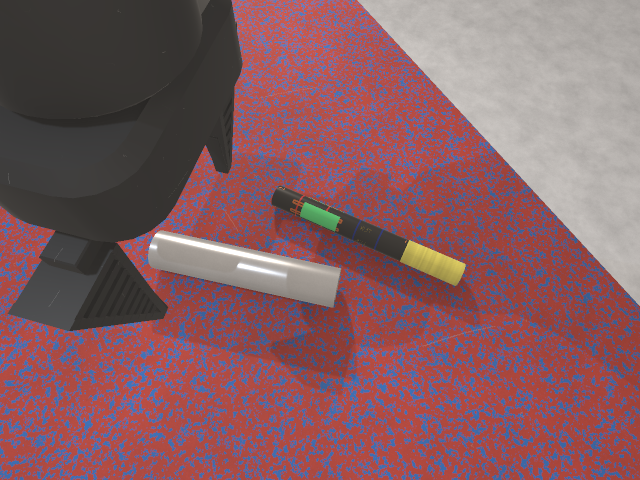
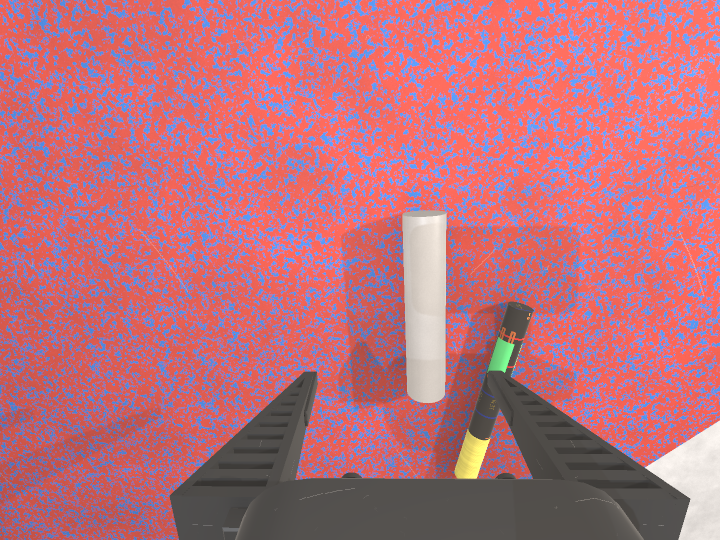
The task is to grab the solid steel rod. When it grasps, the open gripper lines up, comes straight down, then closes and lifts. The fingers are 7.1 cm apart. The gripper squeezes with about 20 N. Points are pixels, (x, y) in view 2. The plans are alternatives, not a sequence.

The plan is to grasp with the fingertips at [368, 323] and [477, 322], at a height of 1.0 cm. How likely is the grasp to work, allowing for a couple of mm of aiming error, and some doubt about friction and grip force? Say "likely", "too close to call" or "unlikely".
likely

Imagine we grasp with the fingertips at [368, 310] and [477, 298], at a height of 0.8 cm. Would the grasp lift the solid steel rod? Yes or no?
Yes

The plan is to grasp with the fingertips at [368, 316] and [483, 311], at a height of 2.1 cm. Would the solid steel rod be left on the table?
Yes.

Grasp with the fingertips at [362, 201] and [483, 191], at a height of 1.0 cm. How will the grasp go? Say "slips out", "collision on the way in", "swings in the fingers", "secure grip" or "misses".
misses

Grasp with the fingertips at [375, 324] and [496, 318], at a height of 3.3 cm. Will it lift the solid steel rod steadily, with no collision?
No.

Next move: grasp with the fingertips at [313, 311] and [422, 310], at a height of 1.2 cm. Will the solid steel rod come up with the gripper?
No.

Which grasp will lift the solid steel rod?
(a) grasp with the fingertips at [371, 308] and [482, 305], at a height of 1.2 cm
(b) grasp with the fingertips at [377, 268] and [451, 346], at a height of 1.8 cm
(a)

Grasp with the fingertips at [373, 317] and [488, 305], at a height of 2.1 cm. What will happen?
It slips out of the fingers as they lift.

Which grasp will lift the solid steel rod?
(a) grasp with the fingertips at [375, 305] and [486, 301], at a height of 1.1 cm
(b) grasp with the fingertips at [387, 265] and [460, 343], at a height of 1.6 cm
(a)
